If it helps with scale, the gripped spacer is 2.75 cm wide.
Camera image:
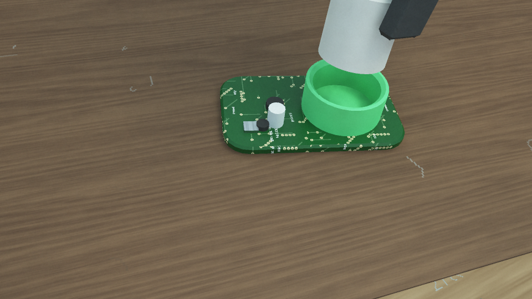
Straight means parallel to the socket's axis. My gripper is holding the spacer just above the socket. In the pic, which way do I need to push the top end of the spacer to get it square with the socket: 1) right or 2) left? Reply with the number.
2
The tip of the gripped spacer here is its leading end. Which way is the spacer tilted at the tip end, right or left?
Left
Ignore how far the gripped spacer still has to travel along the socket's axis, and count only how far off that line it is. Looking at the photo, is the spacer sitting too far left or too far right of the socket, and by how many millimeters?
Too far left, 1.0 mm
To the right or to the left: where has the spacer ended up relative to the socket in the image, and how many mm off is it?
To the left, 1.0 mm
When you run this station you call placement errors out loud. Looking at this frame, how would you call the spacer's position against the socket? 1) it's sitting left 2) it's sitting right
1
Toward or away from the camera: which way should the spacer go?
Away from the camera
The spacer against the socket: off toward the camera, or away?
toward the camera
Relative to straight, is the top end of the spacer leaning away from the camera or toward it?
It leans 10 degrees away from the camera.
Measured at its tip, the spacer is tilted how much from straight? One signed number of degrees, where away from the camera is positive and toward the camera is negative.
-10°
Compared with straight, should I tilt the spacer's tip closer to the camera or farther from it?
Farther from the camera.
